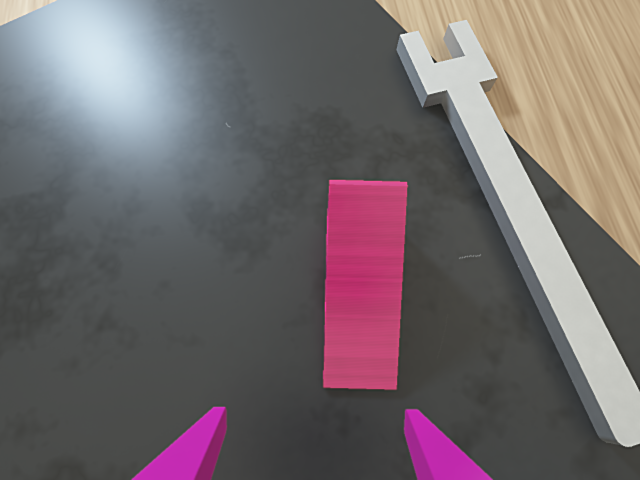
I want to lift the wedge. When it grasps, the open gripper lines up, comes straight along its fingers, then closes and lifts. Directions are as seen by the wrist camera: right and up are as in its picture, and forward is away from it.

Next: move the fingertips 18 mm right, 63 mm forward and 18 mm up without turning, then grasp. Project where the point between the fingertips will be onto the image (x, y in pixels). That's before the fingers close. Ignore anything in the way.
[356, 318]

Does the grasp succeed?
Yes.

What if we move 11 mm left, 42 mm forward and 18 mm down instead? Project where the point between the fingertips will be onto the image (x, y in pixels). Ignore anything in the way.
[290, 418]
